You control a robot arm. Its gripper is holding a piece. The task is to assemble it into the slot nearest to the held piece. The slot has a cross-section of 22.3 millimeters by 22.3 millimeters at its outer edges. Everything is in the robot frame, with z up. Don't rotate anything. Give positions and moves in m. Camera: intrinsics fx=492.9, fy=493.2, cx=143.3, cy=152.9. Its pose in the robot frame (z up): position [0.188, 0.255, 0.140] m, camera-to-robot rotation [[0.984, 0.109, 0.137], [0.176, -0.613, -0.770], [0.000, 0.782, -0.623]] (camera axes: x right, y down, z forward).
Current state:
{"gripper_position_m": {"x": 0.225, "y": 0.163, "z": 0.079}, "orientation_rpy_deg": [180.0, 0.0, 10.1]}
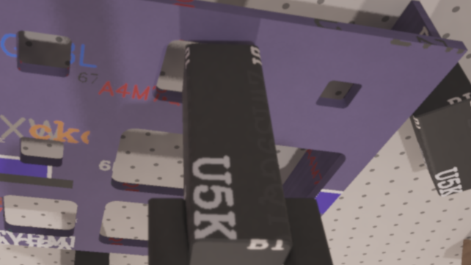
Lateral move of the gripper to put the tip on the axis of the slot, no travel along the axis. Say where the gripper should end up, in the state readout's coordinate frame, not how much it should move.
{"x": 0.220, "y": 0.158, "z": 0.079}
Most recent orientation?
[180.0, 0.0, 10.1]
